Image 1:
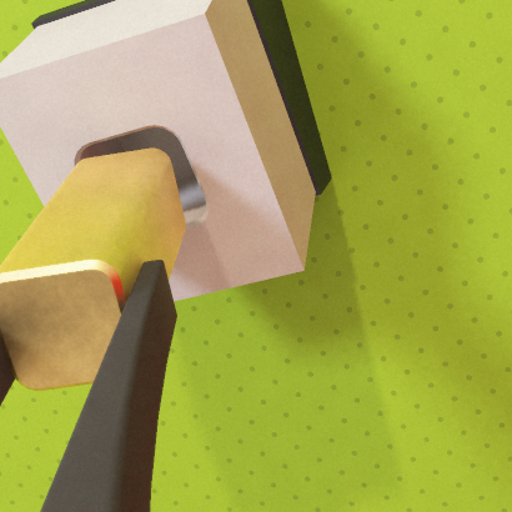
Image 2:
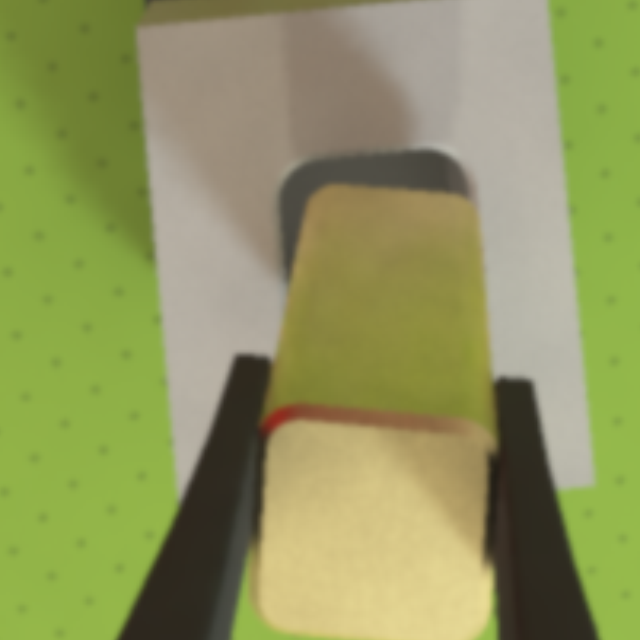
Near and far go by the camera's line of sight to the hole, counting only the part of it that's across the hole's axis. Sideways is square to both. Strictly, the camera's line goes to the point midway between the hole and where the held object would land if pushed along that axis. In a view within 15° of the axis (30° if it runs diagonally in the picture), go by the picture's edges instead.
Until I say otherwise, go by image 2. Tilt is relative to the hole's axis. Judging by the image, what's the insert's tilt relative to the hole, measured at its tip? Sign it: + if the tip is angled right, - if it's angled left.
6°
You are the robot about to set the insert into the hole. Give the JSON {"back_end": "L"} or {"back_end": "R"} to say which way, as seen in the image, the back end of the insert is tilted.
{"back_end": "L"}
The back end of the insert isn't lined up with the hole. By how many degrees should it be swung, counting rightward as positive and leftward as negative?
+6°
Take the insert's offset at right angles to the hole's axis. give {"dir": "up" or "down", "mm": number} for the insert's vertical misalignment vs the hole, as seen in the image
{"dir": "down", "mm": 0.8}
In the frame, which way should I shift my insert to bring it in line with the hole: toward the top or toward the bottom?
top
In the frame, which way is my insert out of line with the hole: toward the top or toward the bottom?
bottom
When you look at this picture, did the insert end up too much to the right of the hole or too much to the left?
right
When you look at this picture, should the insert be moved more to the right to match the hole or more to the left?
left
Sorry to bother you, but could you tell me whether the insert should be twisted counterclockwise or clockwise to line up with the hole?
Counterclockwise
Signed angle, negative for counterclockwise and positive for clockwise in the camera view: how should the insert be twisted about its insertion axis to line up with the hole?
-9°
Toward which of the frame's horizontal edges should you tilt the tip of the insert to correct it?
Toward the bottom edge
